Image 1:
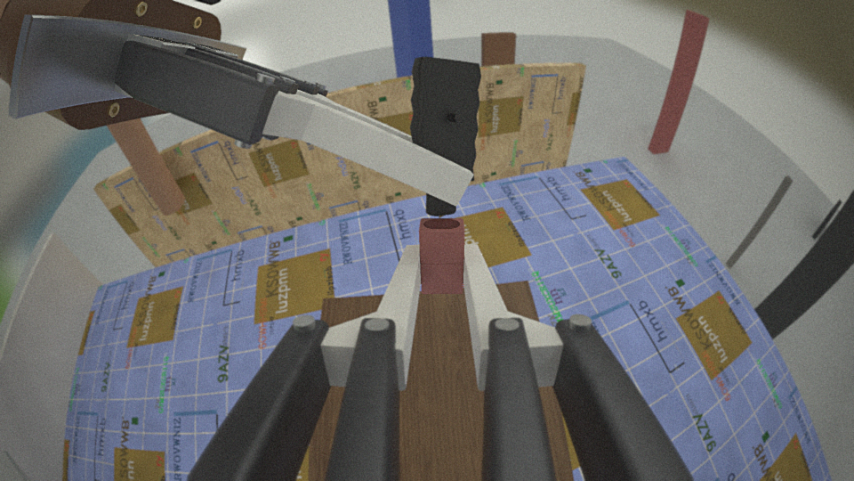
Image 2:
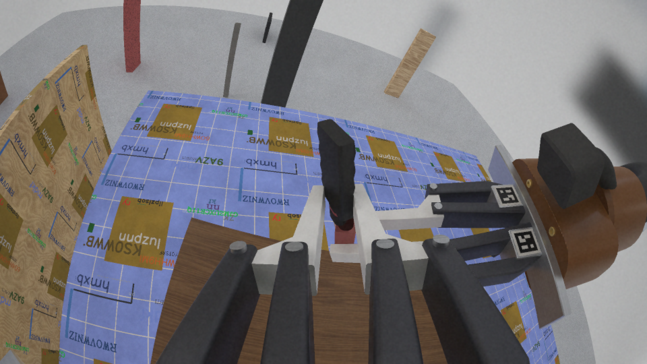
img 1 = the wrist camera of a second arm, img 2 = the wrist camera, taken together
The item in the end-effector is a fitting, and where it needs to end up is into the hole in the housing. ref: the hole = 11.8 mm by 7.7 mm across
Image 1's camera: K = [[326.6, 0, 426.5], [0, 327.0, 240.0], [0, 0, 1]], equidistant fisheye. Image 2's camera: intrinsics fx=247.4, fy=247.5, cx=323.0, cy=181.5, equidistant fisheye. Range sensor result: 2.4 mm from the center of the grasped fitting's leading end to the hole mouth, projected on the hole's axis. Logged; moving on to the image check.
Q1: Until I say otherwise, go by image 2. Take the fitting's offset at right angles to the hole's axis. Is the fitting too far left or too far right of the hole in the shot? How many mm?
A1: Left, 4 mm
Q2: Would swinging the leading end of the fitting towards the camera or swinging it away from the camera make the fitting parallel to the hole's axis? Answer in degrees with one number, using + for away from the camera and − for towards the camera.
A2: 3
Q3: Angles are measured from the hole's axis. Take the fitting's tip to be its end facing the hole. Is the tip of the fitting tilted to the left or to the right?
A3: The tip is tilted to the right.
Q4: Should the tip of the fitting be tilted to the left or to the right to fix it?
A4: The tip should be tilted to the left.
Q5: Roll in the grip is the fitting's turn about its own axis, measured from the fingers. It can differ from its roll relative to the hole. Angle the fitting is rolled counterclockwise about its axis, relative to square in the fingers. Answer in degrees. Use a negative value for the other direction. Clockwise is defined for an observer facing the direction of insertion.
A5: 24
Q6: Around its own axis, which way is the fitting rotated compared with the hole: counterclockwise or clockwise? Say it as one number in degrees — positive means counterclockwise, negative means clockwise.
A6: 30
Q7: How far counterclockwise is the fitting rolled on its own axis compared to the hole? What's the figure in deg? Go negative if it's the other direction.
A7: 30
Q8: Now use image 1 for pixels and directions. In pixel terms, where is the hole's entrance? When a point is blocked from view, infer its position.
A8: (441, 223)
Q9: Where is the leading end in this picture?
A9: (440, 212)
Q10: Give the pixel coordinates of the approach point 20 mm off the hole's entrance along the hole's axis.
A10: (441, 162)
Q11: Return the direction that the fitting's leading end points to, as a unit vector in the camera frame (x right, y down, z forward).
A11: [-0.04, 0.91, 0.41]
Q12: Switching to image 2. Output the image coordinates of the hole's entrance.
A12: (346, 221)
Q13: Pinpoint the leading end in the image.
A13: (338, 218)
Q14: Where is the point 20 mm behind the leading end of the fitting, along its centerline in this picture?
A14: (337, 188)
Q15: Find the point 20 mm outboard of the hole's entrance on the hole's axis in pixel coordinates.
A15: (348, 194)
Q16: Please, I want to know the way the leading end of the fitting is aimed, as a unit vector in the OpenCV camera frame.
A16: [0.07, 0.75, 0.66]
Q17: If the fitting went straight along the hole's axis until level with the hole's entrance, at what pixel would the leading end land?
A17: (338, 220)
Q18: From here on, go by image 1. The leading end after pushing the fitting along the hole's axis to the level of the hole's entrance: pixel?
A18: (440, 218)
